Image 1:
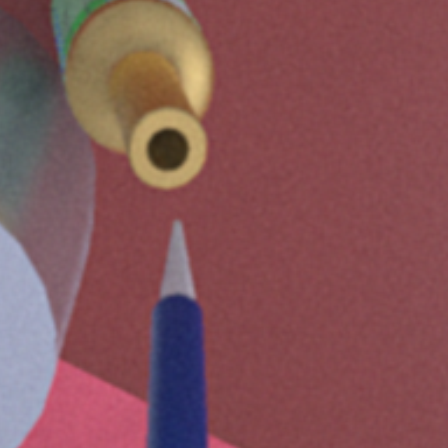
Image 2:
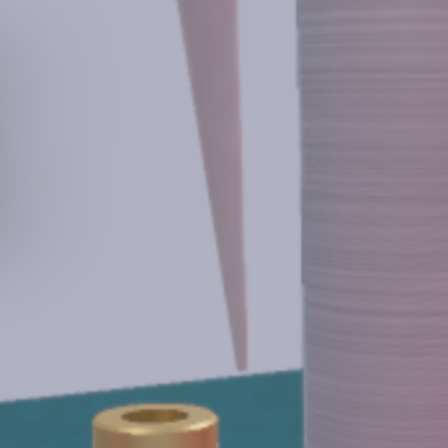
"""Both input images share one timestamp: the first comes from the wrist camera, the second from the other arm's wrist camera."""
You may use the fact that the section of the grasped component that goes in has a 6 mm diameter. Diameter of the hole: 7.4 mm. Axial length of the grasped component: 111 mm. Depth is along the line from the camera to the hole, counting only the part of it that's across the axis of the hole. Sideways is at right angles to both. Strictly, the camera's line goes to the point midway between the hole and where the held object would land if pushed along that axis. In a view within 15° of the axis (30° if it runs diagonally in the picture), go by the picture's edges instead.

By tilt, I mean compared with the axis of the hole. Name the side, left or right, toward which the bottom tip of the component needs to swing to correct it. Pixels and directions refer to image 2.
left
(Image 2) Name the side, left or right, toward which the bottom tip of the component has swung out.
right
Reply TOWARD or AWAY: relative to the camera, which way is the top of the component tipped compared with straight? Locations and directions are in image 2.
TOWARD
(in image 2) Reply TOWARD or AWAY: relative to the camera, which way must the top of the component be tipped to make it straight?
AWAY
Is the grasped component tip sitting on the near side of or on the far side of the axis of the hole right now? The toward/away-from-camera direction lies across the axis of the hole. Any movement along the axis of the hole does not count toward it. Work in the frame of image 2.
near side
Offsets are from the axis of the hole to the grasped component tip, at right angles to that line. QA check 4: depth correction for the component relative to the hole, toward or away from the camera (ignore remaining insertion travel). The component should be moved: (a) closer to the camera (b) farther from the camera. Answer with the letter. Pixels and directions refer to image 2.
b
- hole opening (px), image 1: (168, 149)
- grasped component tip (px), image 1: (177, 223)
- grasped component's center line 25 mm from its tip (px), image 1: (177, 280)
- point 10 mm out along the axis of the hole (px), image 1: (175, 168)
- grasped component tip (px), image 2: (242, 369)
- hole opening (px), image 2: (155, 415)
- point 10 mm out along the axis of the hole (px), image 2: (151, 323)
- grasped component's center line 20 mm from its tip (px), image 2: (224, 176)
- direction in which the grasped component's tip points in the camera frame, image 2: [0.07, 0.93, 0.37]
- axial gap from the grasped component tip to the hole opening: 5.8 mm
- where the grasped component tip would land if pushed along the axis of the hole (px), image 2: (243, 424)
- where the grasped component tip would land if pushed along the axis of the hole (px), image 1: (173, 211)
